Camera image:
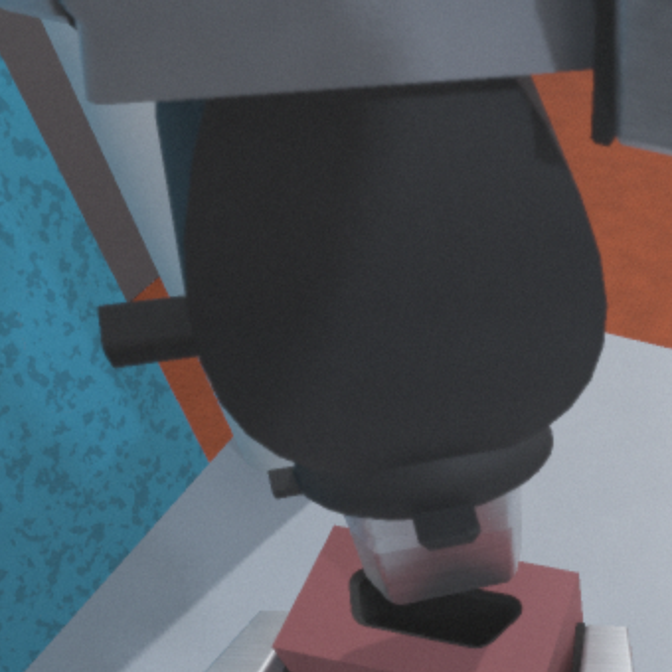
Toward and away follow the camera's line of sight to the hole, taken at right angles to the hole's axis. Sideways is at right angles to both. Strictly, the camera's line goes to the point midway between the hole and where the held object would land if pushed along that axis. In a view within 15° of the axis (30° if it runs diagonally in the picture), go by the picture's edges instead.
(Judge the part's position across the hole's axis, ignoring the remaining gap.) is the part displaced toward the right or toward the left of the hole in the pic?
toward the right

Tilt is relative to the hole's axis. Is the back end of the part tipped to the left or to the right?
right

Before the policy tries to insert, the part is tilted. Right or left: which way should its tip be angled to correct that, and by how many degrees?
Right, 4 degrees

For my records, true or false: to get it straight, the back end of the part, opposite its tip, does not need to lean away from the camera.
False

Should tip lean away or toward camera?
toward

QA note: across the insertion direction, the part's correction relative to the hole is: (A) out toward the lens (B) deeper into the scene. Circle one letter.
A

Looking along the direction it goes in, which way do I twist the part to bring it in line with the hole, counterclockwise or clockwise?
Twist it 31° clockwise.
